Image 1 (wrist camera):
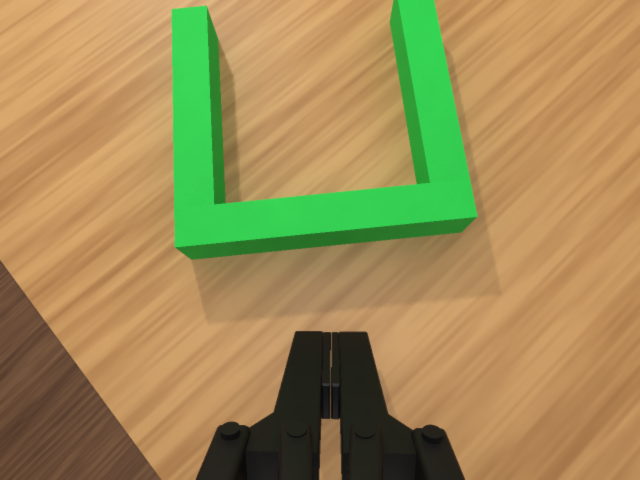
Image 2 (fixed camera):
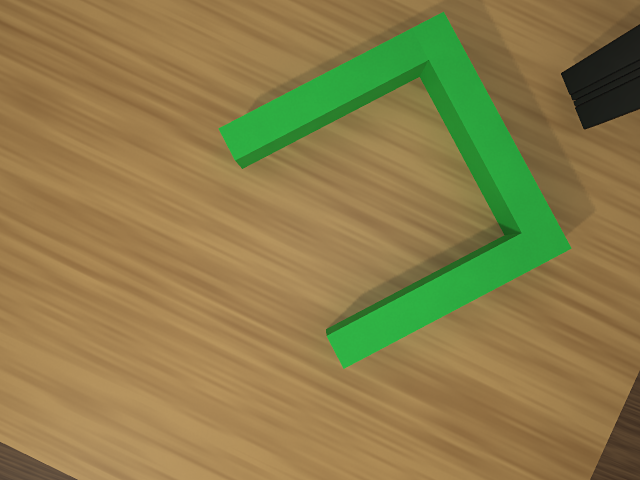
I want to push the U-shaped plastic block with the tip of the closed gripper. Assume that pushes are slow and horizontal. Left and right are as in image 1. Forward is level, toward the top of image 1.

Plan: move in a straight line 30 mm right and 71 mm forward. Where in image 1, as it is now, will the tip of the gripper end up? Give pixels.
[408, 157]

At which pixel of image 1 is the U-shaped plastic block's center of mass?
[316, 145]

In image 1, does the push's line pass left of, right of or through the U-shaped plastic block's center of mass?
Right of it

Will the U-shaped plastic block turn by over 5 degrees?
Yes

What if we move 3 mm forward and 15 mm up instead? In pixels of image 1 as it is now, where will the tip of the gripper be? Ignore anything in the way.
[331, 335]

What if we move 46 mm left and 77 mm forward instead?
[212, 143]
